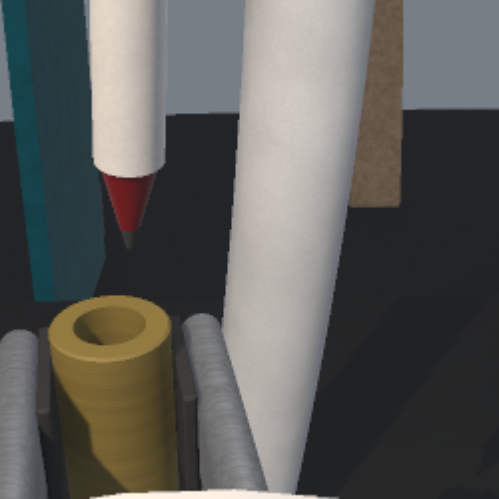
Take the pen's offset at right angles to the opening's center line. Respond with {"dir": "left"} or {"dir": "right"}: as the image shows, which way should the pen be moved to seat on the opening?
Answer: {"dir": "left"}
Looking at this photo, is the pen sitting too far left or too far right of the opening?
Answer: It's sitting too far right.
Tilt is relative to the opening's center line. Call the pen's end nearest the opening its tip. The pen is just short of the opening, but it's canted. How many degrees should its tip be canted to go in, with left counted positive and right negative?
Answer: -3°
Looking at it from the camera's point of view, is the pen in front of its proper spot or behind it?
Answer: behind
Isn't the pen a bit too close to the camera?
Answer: No
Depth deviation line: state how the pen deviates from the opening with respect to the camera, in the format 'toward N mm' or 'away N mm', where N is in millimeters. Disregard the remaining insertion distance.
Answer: away 5.3 mm
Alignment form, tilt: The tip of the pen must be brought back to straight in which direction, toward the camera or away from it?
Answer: The tip must be brought back 8° toward the camera.
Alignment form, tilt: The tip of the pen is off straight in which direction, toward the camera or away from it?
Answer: The tip is off straight by 8° away from the camera.
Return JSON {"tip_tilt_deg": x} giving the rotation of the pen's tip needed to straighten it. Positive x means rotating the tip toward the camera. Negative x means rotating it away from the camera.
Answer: {"tip_tilt_deg": 8}
